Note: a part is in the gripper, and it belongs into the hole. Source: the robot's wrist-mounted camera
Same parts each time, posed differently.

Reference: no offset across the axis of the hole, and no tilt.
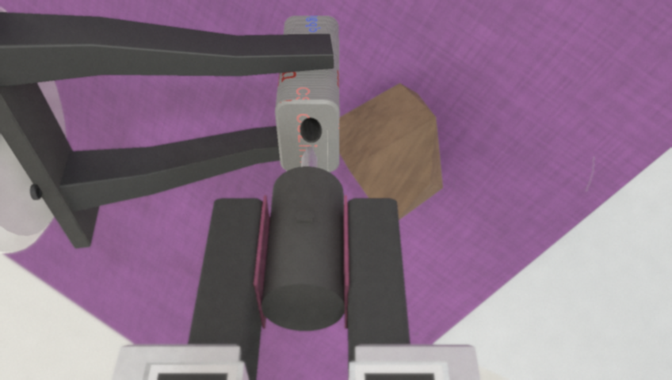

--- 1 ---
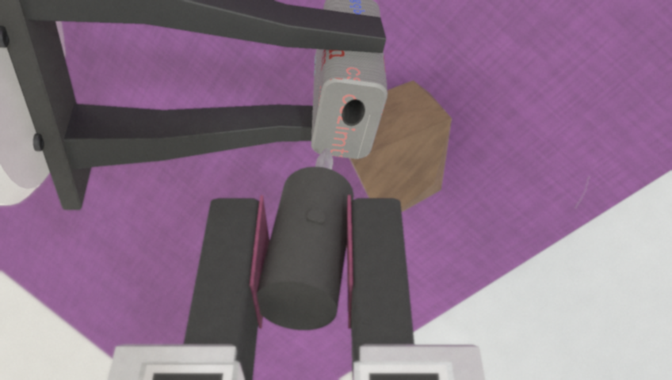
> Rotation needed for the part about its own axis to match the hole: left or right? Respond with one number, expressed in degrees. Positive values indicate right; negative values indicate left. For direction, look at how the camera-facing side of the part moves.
-2

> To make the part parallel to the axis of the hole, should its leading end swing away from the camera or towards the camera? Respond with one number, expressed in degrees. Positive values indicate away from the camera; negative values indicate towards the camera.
-1

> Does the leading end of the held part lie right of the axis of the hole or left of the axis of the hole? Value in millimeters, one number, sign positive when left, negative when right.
7

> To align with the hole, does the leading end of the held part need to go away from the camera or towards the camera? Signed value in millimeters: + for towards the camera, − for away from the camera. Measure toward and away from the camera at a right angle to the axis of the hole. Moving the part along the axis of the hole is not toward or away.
6
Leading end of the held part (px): (326, 153)
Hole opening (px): (353, 112)
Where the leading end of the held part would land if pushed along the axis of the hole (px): (326, 131)
